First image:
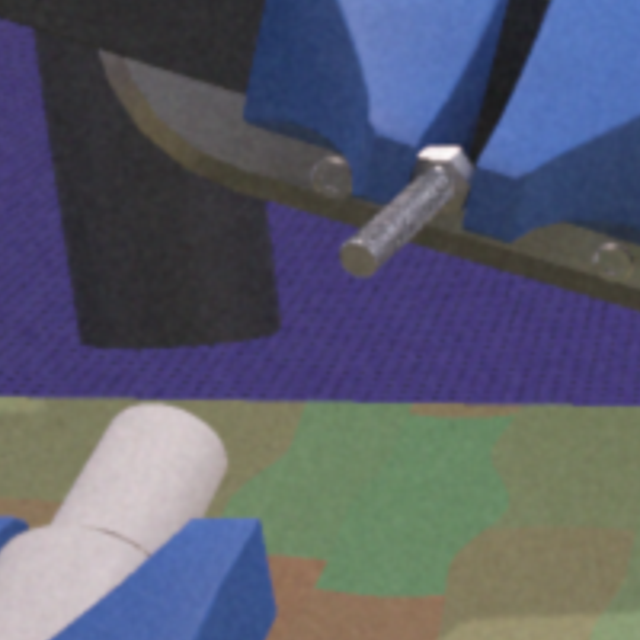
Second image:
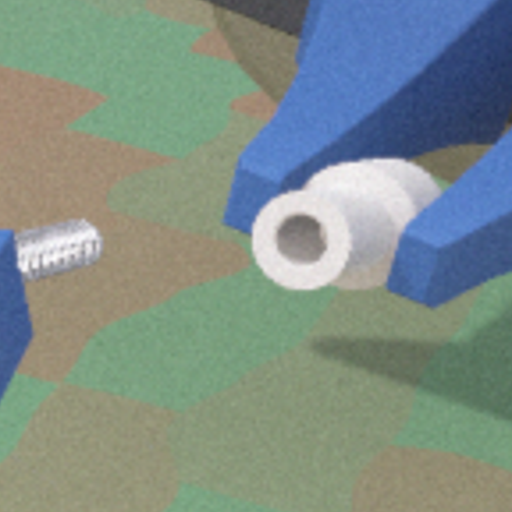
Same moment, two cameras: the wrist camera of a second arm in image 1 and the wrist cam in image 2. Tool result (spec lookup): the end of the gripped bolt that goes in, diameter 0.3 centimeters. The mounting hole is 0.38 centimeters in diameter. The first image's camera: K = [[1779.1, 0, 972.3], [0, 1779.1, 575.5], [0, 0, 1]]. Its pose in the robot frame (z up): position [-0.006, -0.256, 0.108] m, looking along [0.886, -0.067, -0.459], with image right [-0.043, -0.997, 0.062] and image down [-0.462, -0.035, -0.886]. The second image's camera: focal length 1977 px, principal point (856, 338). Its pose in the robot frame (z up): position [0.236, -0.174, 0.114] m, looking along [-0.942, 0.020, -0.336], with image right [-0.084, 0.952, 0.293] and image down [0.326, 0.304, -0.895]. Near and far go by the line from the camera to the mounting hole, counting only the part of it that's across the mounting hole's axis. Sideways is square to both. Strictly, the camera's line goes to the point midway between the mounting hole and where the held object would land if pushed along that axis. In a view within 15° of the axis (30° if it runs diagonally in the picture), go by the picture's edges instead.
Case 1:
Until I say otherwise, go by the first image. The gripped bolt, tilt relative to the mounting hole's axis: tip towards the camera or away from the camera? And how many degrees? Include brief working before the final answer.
Tip at (357, 259)
10 mm back along its center line: (409, 211)
If it were straight, that would be at (387, 196)
The difference has a component of 2.3 px away from the camera
At about 10.77 px/mm, that's 2.3 / 10.77 = 0.2 mm
Its back end leans asin(0.2 / 10) = 1° that way, so its tip points towards the camera
Final answer: 1° towards
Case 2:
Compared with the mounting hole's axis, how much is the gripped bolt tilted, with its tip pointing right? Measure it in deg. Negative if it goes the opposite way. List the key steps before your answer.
Tip at (357, 259)
10 mm back along its center line: (409, 211)
If it were straight, that would be at (387, 196)
The difference has a component of 26.7 px right
At about 13.53 px/mm, that's 26.7 / 13.53 = 2.0 mm
Its back end leans asin(2.0 / 10) = 12° that way, so its tip points left
Final answer: -12
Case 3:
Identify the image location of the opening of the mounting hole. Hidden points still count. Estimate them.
(167, 451)
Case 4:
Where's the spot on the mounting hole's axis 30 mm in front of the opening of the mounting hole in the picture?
(292, 222)
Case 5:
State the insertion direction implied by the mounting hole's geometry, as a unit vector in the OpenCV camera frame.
[0.03, 0.64, -0.77]
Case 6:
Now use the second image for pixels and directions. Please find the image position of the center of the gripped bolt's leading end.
(82, 242)
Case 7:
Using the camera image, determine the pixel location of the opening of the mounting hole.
(300, 241)
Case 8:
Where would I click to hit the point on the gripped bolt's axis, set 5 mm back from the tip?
(32, 255)
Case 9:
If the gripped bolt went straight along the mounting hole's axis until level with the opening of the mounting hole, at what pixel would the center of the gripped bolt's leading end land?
(221, 215)
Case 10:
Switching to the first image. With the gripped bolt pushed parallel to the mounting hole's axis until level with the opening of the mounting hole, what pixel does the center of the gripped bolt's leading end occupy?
(265, 455)
